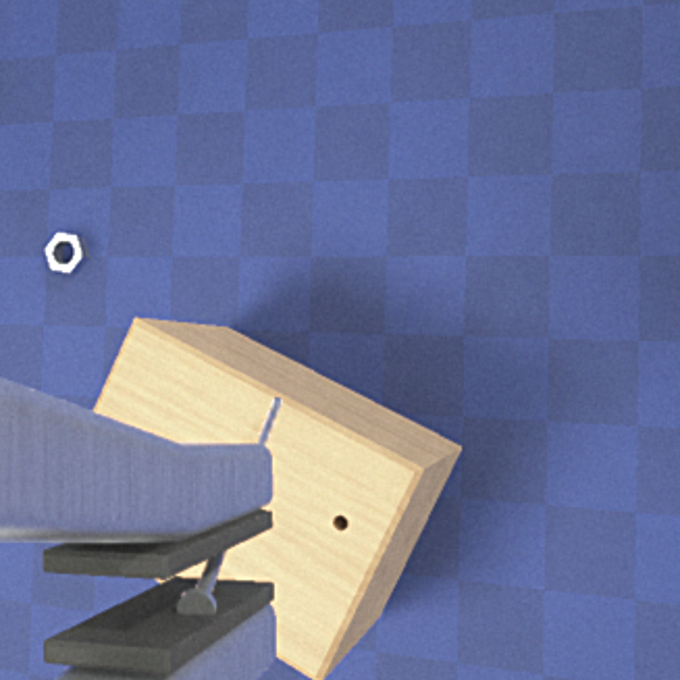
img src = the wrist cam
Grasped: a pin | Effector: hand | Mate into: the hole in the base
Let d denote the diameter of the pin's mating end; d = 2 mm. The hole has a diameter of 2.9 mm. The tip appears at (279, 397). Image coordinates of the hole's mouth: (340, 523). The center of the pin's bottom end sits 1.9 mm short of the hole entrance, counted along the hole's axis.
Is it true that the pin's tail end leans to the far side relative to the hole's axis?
No

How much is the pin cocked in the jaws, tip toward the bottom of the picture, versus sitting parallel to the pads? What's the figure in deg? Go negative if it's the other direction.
-16

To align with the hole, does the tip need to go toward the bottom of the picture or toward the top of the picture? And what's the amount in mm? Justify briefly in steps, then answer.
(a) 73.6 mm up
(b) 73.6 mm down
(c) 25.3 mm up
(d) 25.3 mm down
Tip at (279, 397), hole at (340, 523)
Gap along the axis ≈ 1.9 mm
Pushed straight in, it lands at (282, 397)
Its miss has a component of 137.5 px toward the top of the picture
Scale that way ≈ 5.44 px/mm
Offset = 137.5 / 5.44 = 25.3 mm
Answer: d

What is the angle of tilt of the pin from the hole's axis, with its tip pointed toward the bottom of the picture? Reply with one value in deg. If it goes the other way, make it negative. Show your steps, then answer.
Tip at (279, 397)
50 mm back along its center line: (237, 503)
If it were straight, that would be at (173, 407)
The difference has a component of 110.5 px toward the bottom of the picture
At about 7.18 px/mm, that's 110.5 / 7.18 = 15.4 mm
Its tail end leans asin(15.4 / 50) = 18° that way, so its tip points toward the top of the picture
Answer: -18

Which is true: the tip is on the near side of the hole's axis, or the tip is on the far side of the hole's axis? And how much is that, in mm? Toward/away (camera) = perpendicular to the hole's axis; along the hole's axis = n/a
3.2 mm to the far side

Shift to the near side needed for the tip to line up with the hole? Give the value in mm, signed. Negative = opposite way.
3.2
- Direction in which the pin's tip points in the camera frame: [0.18, -0.20, 0.96]
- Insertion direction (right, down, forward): [0.36, 0.06, 0.93]
